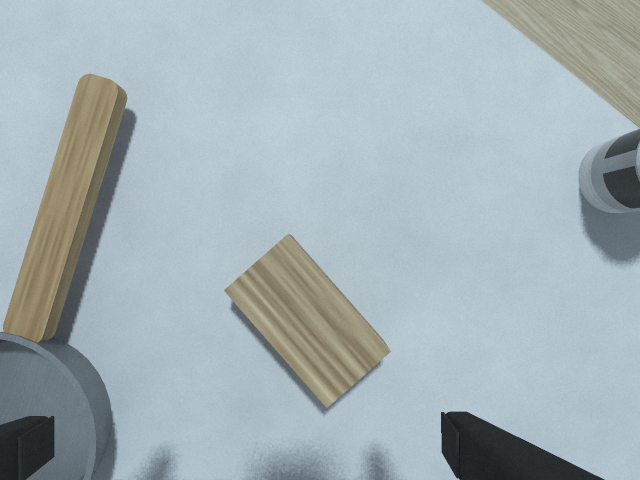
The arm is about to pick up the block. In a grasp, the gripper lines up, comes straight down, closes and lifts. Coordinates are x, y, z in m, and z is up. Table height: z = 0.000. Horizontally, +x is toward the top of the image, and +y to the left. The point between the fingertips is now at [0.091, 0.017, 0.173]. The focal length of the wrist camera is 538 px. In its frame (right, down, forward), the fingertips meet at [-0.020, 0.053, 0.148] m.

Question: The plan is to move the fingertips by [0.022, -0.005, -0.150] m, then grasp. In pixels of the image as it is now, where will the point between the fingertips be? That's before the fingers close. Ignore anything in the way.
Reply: [292, 299]

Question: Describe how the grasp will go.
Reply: It's held firmly, and lifts cleanly.
